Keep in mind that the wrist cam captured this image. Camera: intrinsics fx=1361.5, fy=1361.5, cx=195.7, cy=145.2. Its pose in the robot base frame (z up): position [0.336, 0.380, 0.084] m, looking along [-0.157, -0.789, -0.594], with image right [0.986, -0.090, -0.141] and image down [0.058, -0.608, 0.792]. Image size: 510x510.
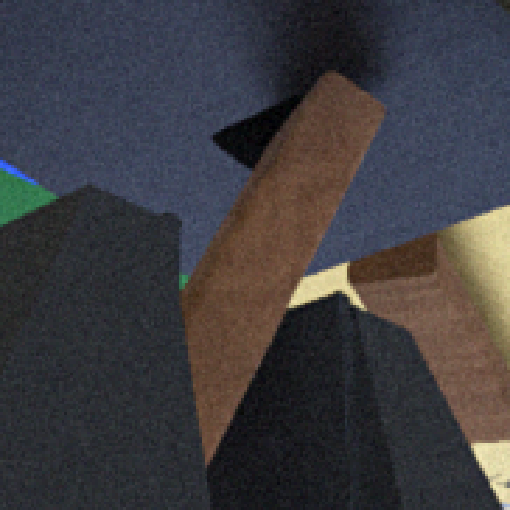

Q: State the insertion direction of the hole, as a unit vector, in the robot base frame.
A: [0.00, 0.00, -1.00]
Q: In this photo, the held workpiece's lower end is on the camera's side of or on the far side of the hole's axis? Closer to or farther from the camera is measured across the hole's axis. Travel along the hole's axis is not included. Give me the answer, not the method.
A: Camera's side
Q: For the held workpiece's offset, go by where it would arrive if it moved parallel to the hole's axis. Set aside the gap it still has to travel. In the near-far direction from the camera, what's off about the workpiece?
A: It's too near the camera.
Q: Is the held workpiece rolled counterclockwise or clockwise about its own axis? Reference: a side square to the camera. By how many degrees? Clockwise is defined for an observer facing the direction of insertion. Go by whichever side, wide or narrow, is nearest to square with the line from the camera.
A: Clockwise, 8 degrees
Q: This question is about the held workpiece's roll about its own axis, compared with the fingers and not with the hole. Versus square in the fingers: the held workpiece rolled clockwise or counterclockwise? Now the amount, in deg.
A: Counterclockwise, 23 degrees
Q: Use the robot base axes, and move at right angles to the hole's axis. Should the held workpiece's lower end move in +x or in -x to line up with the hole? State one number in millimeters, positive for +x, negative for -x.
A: -4.0
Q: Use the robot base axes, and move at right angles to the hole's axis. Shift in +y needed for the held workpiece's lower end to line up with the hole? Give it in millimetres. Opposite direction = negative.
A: -3.1
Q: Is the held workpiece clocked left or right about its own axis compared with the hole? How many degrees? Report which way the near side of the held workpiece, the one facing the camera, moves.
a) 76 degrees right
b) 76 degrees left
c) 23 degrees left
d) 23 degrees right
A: c
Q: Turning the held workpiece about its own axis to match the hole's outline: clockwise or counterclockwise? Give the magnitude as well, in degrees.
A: Clockwise, 23 degrees
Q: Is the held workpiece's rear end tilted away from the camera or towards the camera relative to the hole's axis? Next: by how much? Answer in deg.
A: Towards, 14 degrees
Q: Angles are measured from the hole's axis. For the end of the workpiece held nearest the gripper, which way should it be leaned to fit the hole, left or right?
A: right
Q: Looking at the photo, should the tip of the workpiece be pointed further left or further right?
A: It should be pointed further left.
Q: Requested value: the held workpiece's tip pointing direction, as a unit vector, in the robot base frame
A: [0.23, -0.27, -0.94]
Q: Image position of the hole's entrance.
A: [279, 134]
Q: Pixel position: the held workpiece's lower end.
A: [326, 128]
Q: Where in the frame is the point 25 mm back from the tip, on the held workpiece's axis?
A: [204, 348]
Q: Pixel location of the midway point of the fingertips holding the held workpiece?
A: [187, 284]
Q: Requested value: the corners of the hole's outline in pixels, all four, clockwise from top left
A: [205, 136], [305, 90], [354, 131], [254, 174]
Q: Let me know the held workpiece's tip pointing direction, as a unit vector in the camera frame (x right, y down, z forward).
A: [0.38, -0.57, 0.73]
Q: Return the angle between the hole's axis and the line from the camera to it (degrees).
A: 53 degrees
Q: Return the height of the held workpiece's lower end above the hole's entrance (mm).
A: 1.6 mm
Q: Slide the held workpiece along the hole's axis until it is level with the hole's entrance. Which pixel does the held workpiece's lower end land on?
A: [328, 112]
